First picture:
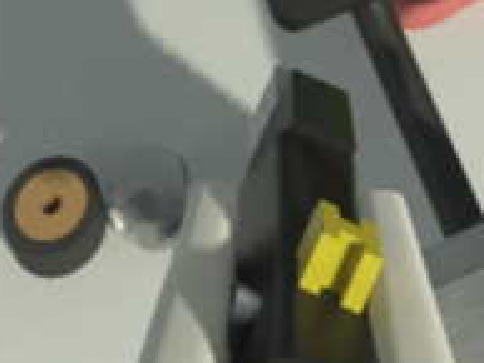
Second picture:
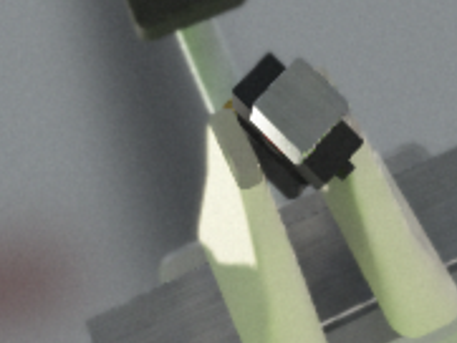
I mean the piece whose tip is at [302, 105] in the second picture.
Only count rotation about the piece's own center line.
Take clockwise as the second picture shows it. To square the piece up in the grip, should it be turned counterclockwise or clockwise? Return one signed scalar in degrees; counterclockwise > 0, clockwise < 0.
-21

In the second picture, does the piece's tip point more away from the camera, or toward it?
toward
